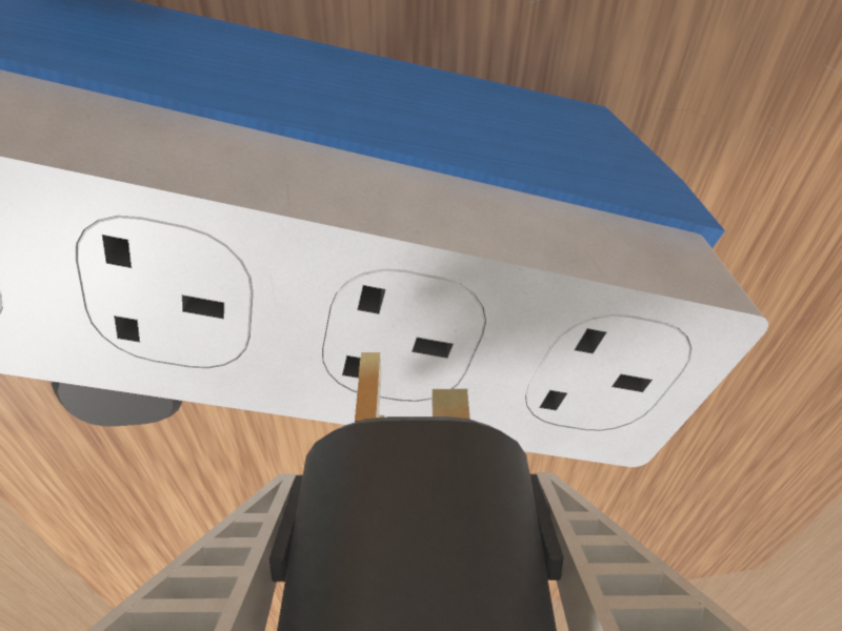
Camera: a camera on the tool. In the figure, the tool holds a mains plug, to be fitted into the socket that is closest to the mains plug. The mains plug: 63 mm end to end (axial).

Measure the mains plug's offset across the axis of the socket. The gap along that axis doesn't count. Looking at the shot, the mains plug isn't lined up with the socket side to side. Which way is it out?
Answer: Right
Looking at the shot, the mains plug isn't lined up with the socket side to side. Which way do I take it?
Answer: Left
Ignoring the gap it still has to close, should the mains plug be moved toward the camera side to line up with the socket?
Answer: Yes
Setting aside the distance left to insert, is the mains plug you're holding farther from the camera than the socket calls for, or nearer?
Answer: Farther
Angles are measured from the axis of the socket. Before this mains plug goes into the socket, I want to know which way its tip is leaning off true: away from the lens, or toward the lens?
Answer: Toward the lens
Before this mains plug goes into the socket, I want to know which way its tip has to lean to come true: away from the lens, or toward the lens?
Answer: Away from the lens
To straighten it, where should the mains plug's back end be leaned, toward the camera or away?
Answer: It should be leaned toward the camera.
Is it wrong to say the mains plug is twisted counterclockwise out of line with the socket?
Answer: No
